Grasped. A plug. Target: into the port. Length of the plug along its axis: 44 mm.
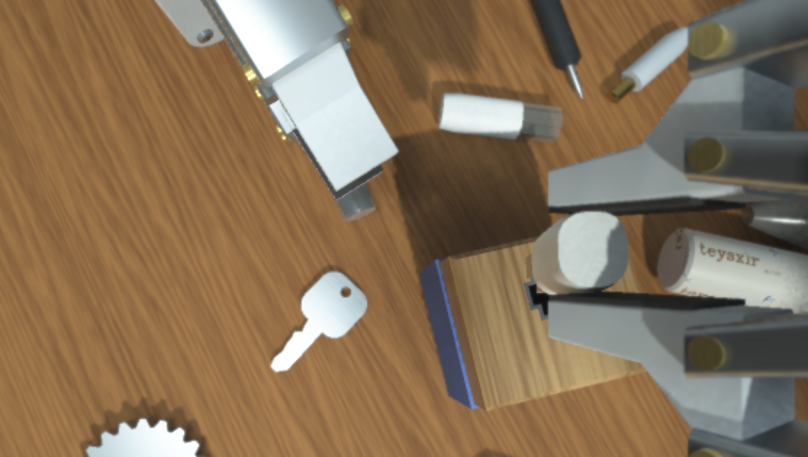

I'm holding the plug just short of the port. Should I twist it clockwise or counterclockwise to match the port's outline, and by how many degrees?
Counterclockwise, 13 degrees.

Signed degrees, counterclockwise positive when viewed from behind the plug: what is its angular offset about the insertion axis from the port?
-13

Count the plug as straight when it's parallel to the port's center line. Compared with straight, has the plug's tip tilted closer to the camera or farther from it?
Farther from the camera.

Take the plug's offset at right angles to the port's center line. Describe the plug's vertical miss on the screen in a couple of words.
Too far up

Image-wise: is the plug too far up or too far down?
Too far up

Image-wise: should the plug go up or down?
Down

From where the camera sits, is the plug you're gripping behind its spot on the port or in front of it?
In front

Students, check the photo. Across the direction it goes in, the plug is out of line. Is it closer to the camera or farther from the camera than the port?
Closer
